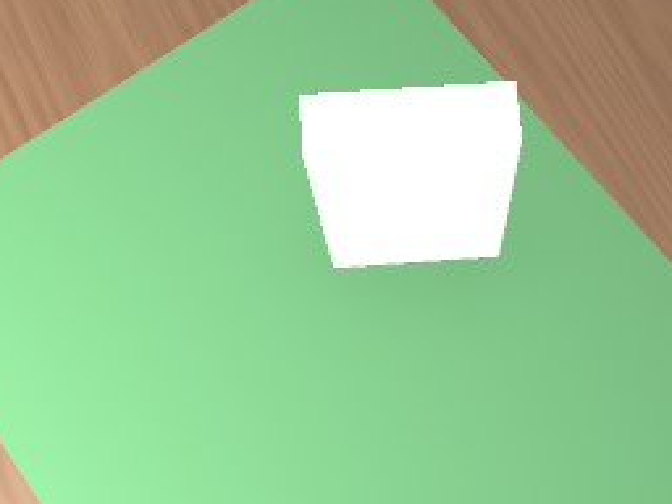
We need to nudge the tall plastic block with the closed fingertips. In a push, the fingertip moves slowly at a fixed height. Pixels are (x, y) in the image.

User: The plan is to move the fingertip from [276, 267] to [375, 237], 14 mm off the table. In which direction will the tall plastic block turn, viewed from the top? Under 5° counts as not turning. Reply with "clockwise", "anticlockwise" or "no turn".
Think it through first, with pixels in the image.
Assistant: In the image, it goes mostly right.
The center of mass is at [413, 186]. Projected to the push's height, it's at [414, 226].
The push's line passes through the center of mass.
Pushing right, through the center of mass, slides it with almost no turn.
Answer: no turn
